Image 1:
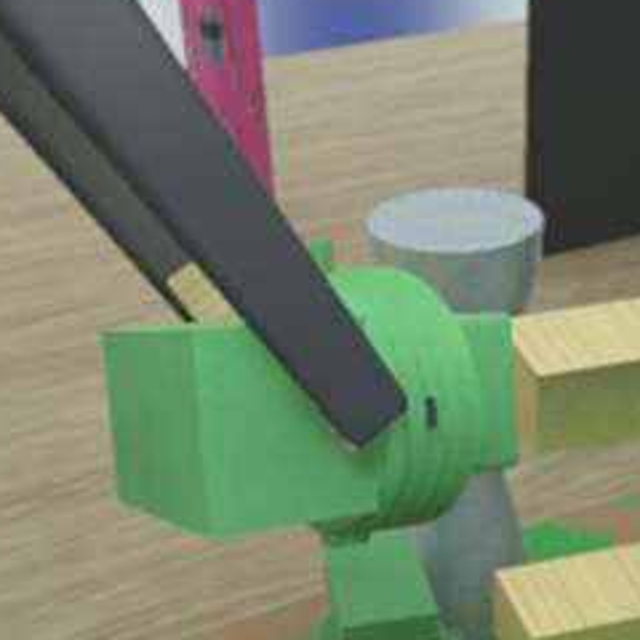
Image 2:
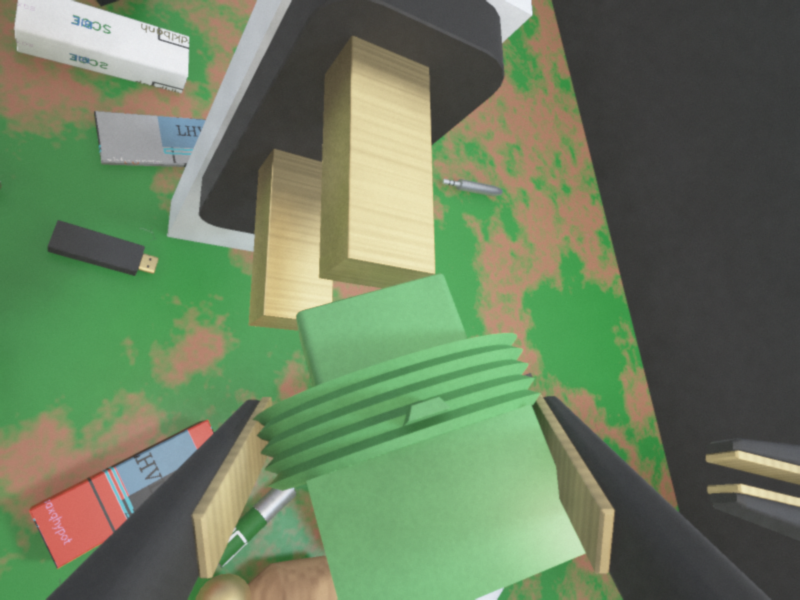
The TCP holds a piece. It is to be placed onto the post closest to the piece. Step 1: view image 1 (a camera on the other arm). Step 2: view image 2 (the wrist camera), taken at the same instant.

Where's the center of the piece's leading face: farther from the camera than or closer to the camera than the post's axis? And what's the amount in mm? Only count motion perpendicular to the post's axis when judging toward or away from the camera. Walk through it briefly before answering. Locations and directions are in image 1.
Image 1: leading end at [464, 387], post at [515, 386]
Image 2: leading end at [367, 310], post at [376, 276]
Let g be the gap along the axis, d the offset away from image 1's camera, and s the offset downward in image 1
s ≈ -1.2 mm
In image 1 it looks 8.1 mm out along the axis: 0.96 g + 0.3 d = 8.1
In image 2 it looks -1.8 mm across the axis (right is positive): -1.0 d + 0.03 s = -1.8
Solving: g = 7.9 mm, d = 1.8 mm
=> farther, 1.8 mm
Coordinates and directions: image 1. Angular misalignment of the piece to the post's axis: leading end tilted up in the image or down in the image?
down
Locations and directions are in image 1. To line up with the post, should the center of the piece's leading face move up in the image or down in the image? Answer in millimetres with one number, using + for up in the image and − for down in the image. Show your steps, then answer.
Leading end at [464, 387], post at [515, 386]
Gap along the axis ≈ 7.9 mm
Pushed straight on, it lands at [510, 380]
Its miss has a component of 7.2 px up in the image
Scale that way ≈ 6.1 px/mm
Offset = 7.2 / 6.1 = 1.2 mm
=> -1.2
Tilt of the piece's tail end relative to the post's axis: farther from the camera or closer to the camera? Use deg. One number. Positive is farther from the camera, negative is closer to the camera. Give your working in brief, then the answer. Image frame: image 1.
If it were straight, the piece would be seen about 75° from end-on
It's seen about 57° from end-on
Its tail end leans 75 - 57 = 18° closer to the camera, so its leading end points farther from the camera
=> -18
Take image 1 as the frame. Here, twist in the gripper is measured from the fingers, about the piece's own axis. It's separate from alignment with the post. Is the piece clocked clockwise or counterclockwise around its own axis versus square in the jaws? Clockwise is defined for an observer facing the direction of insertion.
clockwise
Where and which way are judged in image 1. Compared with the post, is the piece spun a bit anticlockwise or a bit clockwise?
anticlockwise
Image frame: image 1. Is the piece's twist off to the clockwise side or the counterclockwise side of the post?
counterclockwise
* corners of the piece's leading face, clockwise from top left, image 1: [414, 315], [512, 313], [521, 468], [423, 451]
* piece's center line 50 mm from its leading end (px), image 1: [173, 422]
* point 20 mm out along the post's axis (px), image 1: [396, 406]
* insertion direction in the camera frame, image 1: [0.97, -0.16, 0.19]
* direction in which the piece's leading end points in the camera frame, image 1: [0.87, -0.12, 0.48]
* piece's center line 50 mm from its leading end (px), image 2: [450, 564]
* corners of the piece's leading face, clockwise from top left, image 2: [294, 311], [444, 271], [423, 310], [300, 345]
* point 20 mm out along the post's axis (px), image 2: [376, 370]
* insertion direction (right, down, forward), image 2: [-0.01, -0.96, 0.26]
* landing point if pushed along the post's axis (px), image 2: [367, 274]
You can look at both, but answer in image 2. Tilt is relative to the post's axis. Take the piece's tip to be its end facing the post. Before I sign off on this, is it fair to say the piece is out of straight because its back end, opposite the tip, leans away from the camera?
No
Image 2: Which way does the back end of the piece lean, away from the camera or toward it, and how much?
Toward the camera, 3 degrees.
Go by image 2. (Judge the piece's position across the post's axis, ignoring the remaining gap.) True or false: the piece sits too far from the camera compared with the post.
False
